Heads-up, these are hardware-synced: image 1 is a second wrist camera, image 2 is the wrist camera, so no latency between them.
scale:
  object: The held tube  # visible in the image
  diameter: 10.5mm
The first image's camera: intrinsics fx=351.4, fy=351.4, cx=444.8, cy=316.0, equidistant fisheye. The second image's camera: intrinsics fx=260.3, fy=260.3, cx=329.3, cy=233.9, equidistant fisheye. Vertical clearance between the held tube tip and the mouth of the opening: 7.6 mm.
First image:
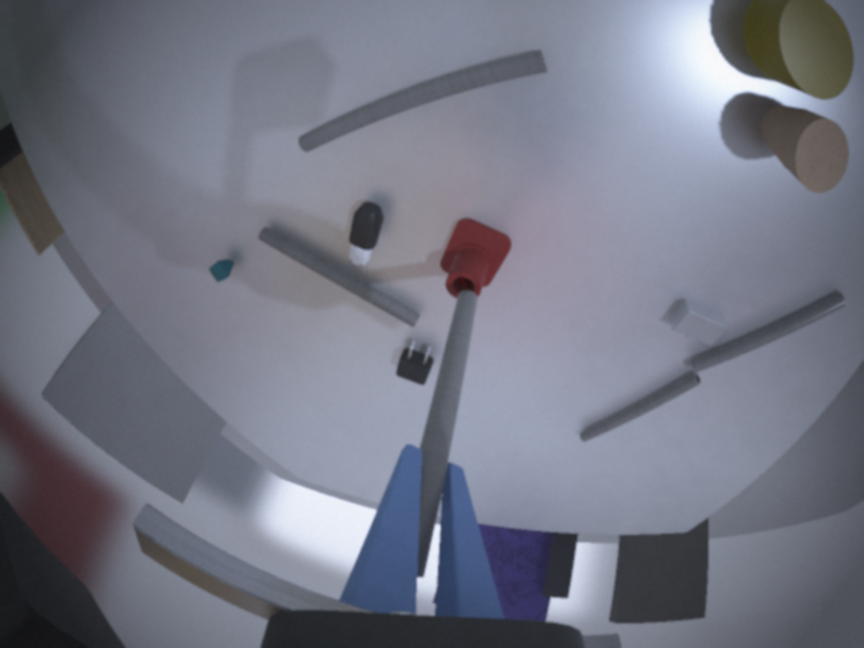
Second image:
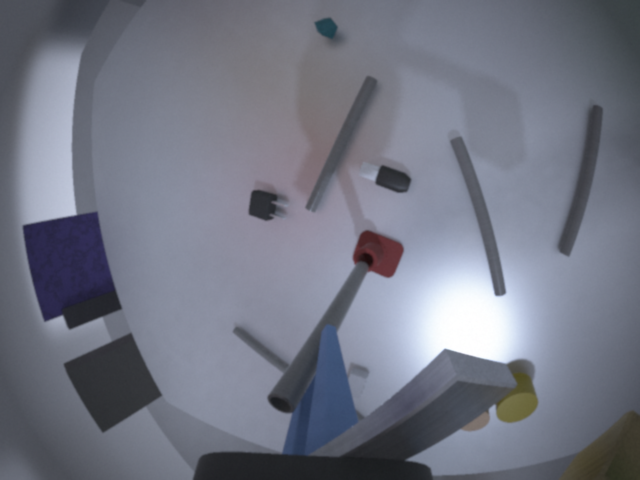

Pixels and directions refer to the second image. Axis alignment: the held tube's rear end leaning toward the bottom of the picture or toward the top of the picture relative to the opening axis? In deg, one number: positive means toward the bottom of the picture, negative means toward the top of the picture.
4
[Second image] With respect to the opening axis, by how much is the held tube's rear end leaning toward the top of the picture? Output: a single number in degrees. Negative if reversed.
-4
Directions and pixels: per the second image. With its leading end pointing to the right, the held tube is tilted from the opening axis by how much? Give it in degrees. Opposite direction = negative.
-6
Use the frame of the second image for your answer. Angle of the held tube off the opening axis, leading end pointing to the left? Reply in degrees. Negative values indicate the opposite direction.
6
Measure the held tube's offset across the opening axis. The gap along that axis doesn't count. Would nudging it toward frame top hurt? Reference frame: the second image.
No
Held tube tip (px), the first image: x=467, y=299
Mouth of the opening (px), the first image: x=463, y=287
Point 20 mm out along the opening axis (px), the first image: x=454, y=313
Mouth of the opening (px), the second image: x=365, y=260
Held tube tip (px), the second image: x=361, y=268
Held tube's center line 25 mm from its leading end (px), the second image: x=353, y=282
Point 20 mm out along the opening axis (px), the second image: x=357, y=268
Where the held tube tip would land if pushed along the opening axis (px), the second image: x=364, y=265
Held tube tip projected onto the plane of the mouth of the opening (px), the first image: x=470, y=289
